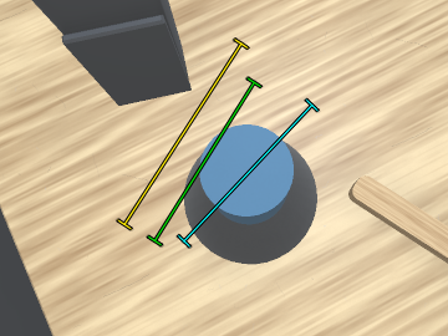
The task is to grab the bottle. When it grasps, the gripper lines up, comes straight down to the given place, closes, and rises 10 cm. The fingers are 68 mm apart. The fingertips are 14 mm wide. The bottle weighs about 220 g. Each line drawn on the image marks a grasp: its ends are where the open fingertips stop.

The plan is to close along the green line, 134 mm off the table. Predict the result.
It slips out as the fingers close.
